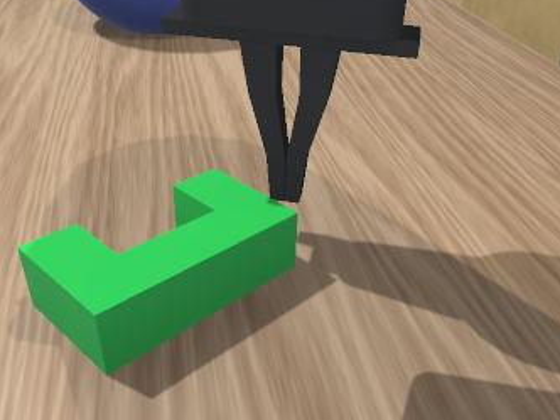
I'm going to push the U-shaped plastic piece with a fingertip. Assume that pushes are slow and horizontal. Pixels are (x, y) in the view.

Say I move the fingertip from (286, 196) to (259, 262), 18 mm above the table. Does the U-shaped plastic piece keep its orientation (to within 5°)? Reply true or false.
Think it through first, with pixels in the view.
In the view, it goes mostly down.
The center of mass is at (175, 262). Projected to the push's height, it's at (174, 251).
The push's line passes right of the center of mass.
Pushing down, right of the center of mass, turns it clockwise.
Answer: false
